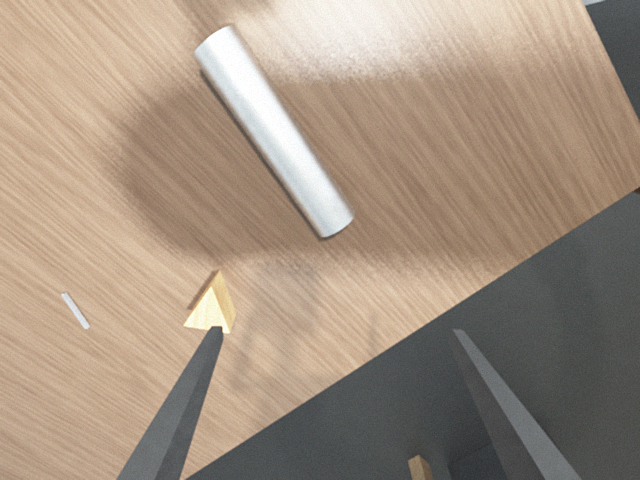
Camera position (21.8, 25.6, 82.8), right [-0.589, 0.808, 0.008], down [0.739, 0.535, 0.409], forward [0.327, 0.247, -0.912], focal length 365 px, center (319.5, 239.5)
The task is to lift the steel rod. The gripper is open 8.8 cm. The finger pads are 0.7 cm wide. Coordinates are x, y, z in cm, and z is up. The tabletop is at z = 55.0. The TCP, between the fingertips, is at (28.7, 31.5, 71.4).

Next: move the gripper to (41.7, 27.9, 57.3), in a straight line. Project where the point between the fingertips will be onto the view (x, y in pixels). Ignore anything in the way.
(199, 305)

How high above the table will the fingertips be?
2.3 cm

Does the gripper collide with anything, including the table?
No

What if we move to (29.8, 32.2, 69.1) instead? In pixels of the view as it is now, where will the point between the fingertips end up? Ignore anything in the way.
(331, 322)

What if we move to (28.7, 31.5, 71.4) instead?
(338, 332)

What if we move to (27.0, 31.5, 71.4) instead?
(366, 301)

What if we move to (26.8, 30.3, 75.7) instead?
(353, 372)
